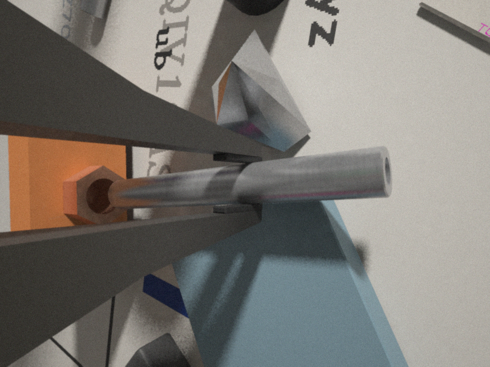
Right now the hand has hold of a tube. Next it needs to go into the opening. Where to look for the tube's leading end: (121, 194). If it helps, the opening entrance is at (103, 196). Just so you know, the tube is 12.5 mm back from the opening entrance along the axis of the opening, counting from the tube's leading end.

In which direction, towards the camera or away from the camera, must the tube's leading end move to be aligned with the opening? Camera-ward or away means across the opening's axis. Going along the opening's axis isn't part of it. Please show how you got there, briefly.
Leading end at (121, 194), opening at (103, 196)
Gap along the axis ≈ 12.5 mm
Pushed straight in, it lands at (106, 194)
Its miss has a component of 2.7 px away from the camera
Scale that way ≈ 1.82 px/mm
Offset = 2.7 / 1.82 = 1.5 mm
Answer: Towards
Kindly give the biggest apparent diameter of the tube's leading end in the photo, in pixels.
29 px
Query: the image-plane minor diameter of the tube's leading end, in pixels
26 px
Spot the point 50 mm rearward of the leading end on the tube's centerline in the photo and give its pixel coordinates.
(197, 188)
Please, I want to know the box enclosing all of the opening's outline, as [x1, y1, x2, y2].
[86, 178, 119, 214]
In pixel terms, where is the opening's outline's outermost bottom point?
(102, 214)
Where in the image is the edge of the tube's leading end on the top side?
(121, 180)
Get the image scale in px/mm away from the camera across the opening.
1.8
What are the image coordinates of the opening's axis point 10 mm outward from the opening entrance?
(115, 196)
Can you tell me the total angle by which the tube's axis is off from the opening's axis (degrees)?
4 degrees
